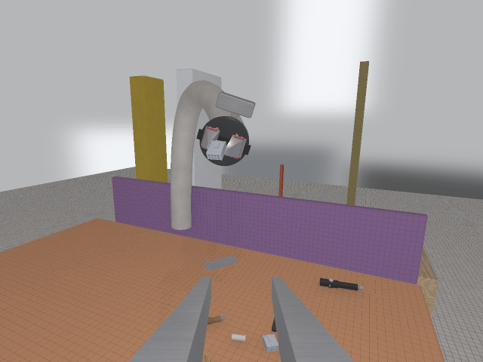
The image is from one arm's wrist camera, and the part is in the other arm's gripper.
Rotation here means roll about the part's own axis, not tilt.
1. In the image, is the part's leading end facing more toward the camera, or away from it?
toward
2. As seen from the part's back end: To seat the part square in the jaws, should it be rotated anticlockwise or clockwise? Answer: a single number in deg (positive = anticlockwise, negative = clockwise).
+20
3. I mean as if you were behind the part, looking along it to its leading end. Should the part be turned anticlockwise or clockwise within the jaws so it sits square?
anticlockwise
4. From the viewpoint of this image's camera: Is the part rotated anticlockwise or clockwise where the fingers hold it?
anticlockwise
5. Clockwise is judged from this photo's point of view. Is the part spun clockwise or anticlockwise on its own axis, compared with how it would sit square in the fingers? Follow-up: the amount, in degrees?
anticlockwise, 20°
